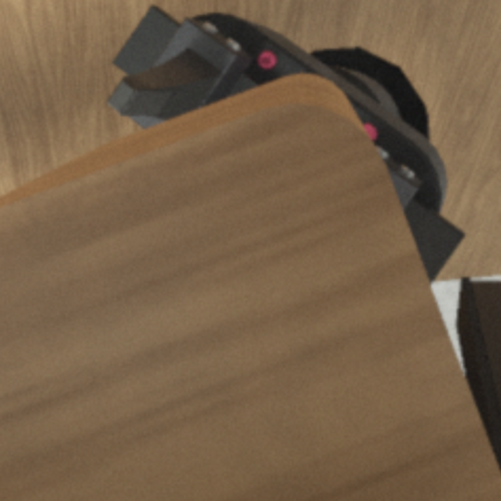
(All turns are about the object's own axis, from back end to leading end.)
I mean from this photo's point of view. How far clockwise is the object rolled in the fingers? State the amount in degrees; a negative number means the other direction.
-19

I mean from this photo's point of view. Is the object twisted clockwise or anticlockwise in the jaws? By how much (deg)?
19 degrees anticlockwise
